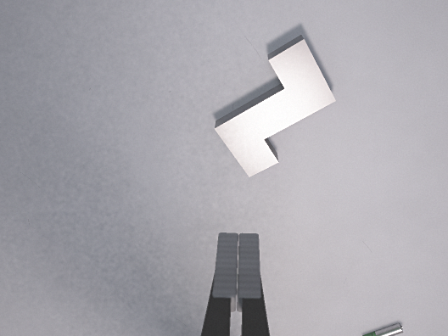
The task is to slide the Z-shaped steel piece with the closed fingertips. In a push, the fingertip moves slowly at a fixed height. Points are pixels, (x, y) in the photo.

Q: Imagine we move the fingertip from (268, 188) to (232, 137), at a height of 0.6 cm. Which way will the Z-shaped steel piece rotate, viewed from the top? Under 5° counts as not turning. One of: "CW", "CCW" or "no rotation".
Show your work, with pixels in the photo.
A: In the photo, it goes mostly up.
The center of mass is at (273, 111).
The push's line passes left of the center of mass.
Pushing up, left of the center of mass, turns it clockwise.
Answer: CW
